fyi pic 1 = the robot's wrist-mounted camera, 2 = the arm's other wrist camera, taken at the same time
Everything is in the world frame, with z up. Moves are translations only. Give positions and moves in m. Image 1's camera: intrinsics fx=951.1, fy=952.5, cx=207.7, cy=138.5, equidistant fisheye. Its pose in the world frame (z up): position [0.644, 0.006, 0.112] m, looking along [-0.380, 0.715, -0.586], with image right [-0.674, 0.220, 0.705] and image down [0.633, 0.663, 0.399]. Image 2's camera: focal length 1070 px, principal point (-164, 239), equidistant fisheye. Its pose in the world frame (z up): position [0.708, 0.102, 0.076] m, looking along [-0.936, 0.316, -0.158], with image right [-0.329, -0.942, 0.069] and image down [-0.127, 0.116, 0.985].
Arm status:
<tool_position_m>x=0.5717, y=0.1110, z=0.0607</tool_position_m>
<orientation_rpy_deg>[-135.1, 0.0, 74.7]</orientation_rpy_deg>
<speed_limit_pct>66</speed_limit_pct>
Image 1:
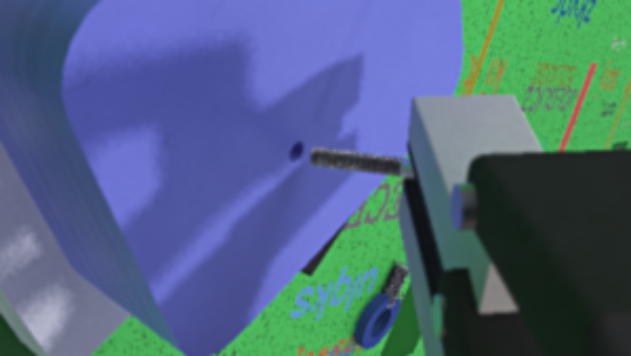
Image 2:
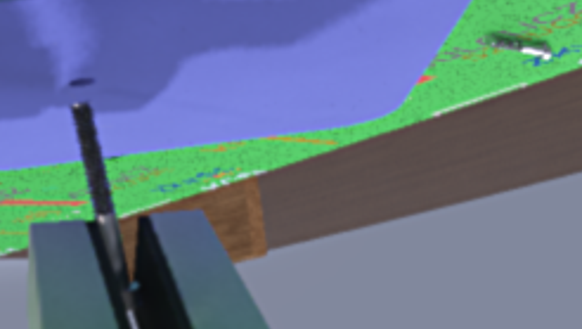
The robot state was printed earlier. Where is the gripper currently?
x=0.5717, y=0.1110, z=0.0607
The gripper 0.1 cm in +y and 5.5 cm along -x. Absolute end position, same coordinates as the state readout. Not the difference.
x=0.5167, y=0.1120, z=0.0607
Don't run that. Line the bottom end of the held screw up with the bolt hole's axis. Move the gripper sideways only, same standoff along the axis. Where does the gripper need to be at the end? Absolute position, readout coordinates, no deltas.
x=0.5728, y=0.1103, z=0.0607
